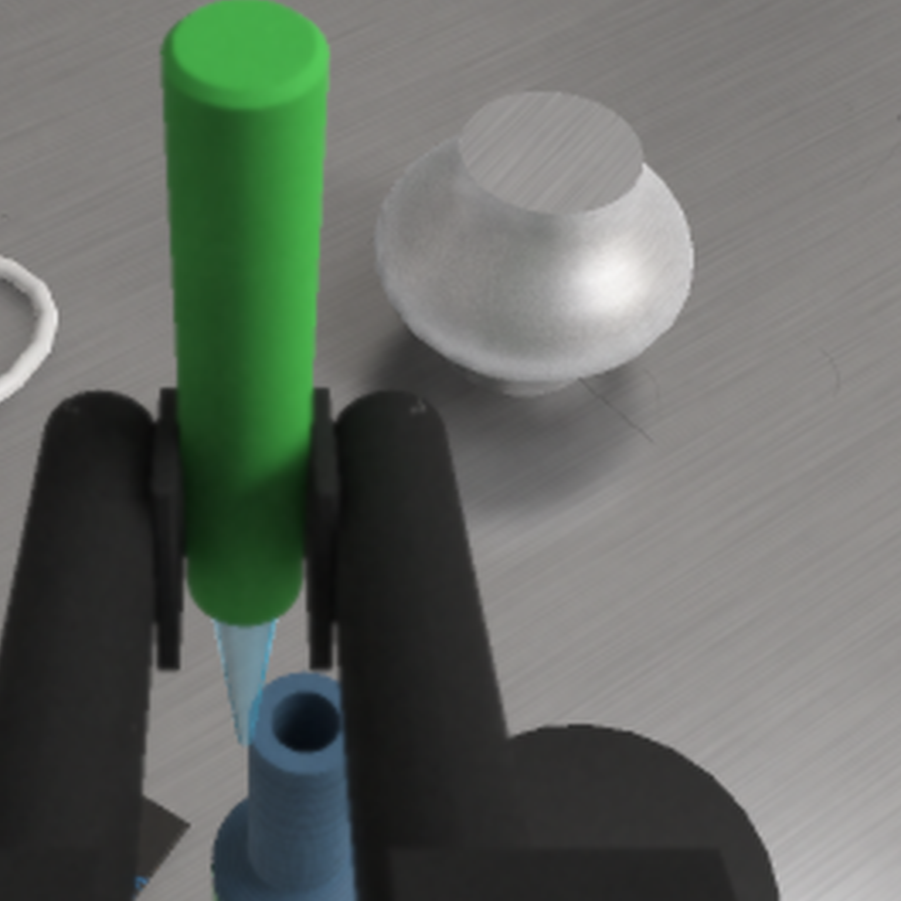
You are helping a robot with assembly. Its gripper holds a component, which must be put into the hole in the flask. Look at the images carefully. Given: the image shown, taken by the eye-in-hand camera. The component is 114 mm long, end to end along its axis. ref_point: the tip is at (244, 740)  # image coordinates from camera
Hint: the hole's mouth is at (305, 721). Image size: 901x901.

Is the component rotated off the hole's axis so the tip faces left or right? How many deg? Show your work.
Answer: Tip at (244, 740)
50 mm back along its center line: (244, 522)
If it were straight, that would be at (244, 522)
The difference has a component of 0.0 px left
At about 9.06 px/mm, that's 0.0 / 9.06 = 0.0 mm
Its top leans asin(0.0 / 50) = 0° that way
Final answer: 0°

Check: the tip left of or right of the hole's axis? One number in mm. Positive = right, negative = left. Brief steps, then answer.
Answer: Tip at (244, 740), hole at (305, 721)
Gap along the axis ≈ 0.1 mm
Pushed straight in, it lands at (244, 740)
Its miss has a component of 60.3 px left
Scale that way ≈ 7.38 px/mm
Offset = 60.3 / 7.38 = 8.2 mm
Final answer: -8.2

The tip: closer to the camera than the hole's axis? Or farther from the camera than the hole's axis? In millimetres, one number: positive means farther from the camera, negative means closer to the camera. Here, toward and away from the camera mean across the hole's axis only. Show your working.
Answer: Tip at (244, 740), hole at (305, 721)
Gap along the axis ≈ 0.1 mm
Pushed straight in, it lands at (244, 740)
Its miss has a component of 20.8 px closer to the camera
Scale that way ≈ 6.53 px/mm
Offset = 20.8 / 6.53 = 3.2 mm
Final answer: -3.2
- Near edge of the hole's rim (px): (305, 753)
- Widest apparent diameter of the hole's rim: 70 px
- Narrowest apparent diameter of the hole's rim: 61 px
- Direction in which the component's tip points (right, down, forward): [0.00, 0.59, 0.81]
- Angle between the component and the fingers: 69°
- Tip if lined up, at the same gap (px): (305, 721)
